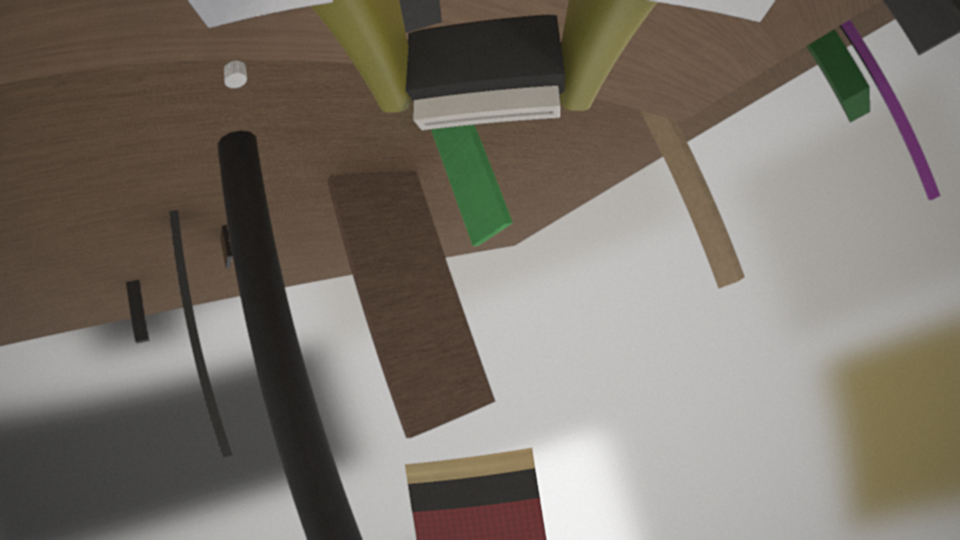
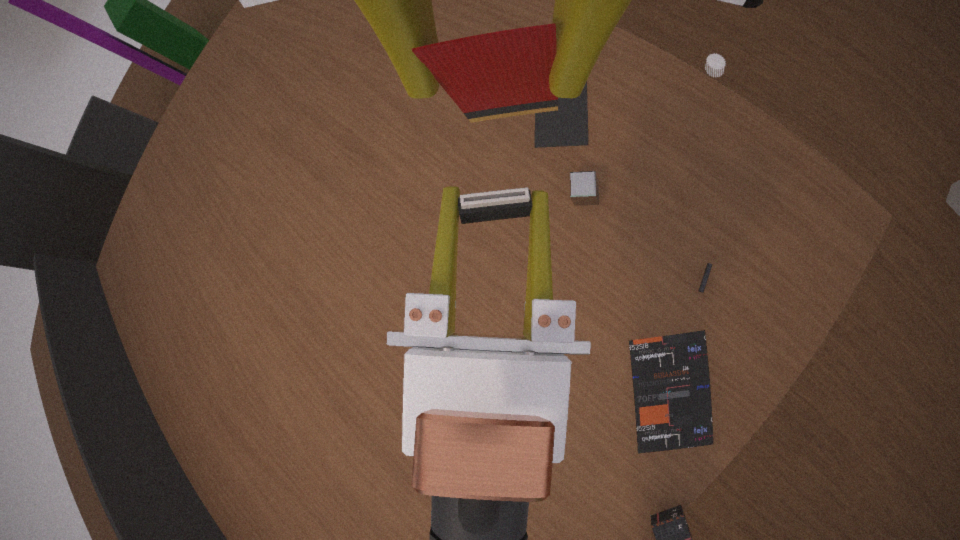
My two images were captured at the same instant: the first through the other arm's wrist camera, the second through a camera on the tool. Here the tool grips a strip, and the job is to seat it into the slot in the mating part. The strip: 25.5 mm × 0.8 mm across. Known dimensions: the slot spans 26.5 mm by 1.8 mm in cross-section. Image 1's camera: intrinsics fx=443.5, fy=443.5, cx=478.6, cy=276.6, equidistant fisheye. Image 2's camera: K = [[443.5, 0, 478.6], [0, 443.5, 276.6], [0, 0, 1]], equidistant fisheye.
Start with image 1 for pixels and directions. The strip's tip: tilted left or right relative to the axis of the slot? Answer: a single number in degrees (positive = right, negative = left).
-7

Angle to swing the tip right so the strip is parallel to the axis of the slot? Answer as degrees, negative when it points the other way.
7

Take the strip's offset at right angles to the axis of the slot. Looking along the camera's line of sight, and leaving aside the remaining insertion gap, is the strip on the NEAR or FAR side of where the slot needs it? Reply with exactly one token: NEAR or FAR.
FAR

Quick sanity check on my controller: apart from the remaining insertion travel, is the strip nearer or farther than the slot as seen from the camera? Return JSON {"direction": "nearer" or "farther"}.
{"direction": "farther"}

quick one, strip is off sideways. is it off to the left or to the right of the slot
to the left

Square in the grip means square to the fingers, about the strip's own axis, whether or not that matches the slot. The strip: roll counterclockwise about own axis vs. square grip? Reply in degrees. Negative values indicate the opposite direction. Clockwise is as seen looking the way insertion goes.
7

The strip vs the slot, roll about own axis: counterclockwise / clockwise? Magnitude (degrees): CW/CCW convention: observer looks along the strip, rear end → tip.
1° clockwise

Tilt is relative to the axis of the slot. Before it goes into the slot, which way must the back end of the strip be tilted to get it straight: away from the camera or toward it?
The back end must be tilted 16° away from the camera.

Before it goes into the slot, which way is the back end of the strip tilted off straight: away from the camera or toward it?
The back end is tilted 16° toward the camera.
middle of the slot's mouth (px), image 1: (487, 118)
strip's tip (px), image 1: (467, 457)
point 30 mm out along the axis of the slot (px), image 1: (491, 265)
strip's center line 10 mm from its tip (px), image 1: (474, 506)
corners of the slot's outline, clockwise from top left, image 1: (423, 123), (552, 111), (552, 115), (425, 127)
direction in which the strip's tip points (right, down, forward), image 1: [-0.15, -0.92, 0.35]
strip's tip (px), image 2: (513, 114)
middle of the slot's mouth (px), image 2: (494, 196)
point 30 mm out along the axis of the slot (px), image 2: (494, 167)
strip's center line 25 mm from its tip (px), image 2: (503, 86)
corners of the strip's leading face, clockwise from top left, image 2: (471, 119), (556, 107), (557, 110), (471, 122)
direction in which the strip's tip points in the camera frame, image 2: [0.18, -0.09, 0.98]
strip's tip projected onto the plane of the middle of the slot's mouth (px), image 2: (507, 195)
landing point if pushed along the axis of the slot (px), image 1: (459, 120)

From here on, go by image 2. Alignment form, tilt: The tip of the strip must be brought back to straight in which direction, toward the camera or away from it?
The tip must be brought back 16° toward the camera.

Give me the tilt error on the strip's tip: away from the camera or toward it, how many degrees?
Away from the camera, 16°
